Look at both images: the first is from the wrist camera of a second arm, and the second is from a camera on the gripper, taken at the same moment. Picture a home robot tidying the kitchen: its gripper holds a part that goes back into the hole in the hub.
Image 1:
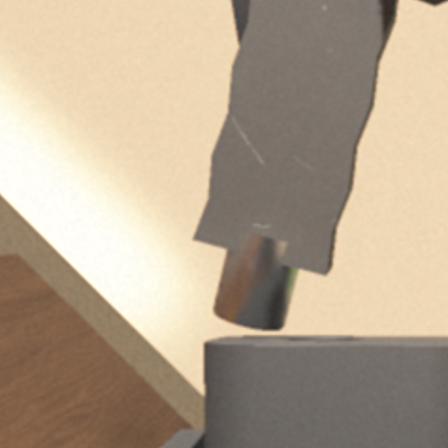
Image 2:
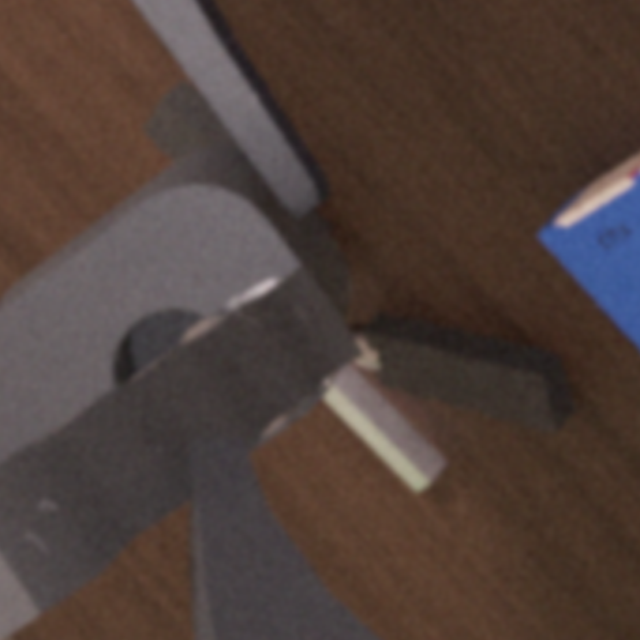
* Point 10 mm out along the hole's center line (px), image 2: (161, 406)
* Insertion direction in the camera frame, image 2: [0.16, -0.21, 0.97]
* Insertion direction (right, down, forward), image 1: [-0.01, 1.00, 0.03]
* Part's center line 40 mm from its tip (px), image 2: (66, 500)
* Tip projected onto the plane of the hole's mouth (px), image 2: (291, 329)
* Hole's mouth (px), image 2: (177, 373)
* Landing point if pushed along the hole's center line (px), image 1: (248, 337)
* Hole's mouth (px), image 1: (322, 338)
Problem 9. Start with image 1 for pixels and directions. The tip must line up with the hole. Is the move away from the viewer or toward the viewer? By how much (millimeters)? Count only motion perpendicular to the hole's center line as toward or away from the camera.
Toward, 4 mm
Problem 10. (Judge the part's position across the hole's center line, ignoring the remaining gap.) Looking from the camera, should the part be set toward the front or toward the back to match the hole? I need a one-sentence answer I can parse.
It should be set toward the front.
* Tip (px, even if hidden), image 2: (289, 336)
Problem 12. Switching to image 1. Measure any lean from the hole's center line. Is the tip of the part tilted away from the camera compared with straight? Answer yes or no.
yes
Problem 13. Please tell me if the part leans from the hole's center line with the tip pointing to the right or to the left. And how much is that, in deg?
Left, 14 degrees
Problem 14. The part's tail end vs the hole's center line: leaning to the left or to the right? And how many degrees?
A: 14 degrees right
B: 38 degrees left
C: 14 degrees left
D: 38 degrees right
A
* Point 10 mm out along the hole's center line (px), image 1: (322, 262)
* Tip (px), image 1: (248, 320)
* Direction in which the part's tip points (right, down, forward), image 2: [0.44, -0.23, 0.87]
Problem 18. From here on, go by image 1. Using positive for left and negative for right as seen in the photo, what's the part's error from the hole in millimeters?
+10 mm
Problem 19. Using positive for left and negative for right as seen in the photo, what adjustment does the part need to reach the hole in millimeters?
-10 mm
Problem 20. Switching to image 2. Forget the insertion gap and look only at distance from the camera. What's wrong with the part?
Too close to the camera.
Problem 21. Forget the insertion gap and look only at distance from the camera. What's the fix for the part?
Move it away from the camera.
